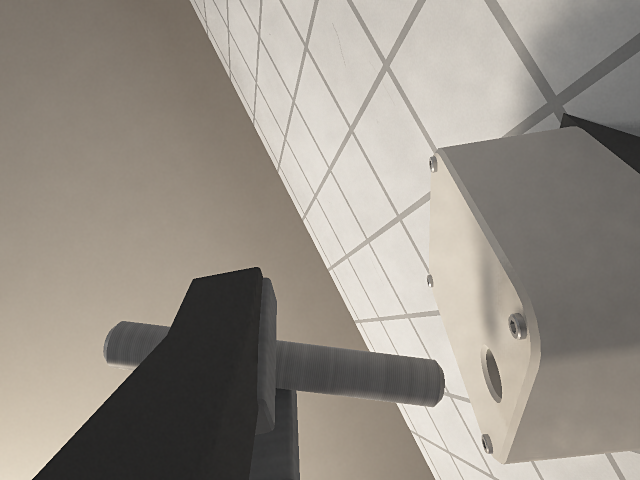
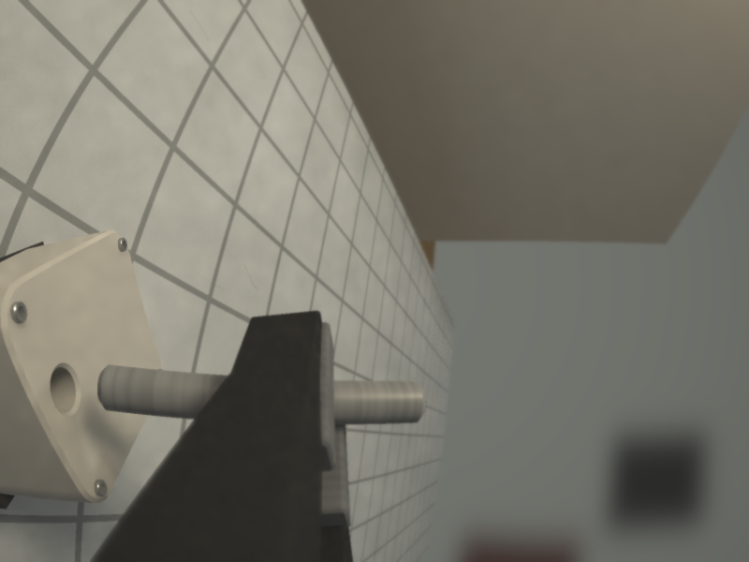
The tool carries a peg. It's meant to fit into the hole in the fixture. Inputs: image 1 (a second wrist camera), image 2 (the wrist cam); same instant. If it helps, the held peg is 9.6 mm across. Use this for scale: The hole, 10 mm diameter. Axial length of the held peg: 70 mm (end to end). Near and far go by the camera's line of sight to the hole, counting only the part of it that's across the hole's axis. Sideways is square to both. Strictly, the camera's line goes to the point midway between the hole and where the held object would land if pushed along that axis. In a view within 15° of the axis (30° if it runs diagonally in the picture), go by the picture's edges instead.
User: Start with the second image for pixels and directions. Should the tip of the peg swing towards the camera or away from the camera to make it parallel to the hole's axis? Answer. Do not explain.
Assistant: away

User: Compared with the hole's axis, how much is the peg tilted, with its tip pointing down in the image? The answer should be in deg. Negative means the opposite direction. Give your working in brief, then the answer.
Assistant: Tip at (102, 386)
50 mm back along its center line: (335, 402)
If it were straight, that would be at (337, 361)
The difference has a component of 42.4 px down in the image
At about 4.96 px/mm, that's 42.4 / 4.96 = 8.5 mm
Its rear end leans asin(8.5 / 50) = 10° that way, so its tip points up in the image
Answer: -10

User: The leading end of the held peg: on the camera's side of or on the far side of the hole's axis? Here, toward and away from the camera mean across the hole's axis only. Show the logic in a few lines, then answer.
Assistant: The second image: tip at (102, 386), hole at (66, 389)
The first image: tip at (439, 383), hole at (490, 373)
Let g be the gap along the axis, d the offset away from the second image's camera, and s the offset downward in the second image
s ≈ -0.1 mm
In the second image it looks 8.1 mm out along the axis: 0.79 g + 0.61 d = 8.1
In the first image it looks 0.8 mm across the axis (down is positive): -1.0 d + 0.01 s = 0.8
Solving: g = 10.9 mm, d = -0.8 mm
Answer: camera's side

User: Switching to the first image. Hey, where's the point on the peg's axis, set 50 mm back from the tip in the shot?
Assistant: (205, 354)

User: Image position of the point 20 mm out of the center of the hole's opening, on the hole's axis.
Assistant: (396, 384)

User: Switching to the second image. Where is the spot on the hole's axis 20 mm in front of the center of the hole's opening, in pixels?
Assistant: (140, 384)

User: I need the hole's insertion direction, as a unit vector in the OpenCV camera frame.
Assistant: [-0.99, 0.14, -0.10]

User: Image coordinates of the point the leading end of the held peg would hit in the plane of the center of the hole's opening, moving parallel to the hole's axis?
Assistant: (63, 389)

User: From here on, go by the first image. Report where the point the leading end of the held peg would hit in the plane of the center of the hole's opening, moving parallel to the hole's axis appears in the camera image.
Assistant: (491, 377)

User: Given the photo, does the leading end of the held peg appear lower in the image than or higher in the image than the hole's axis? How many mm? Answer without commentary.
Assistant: lower, 0.8 mm
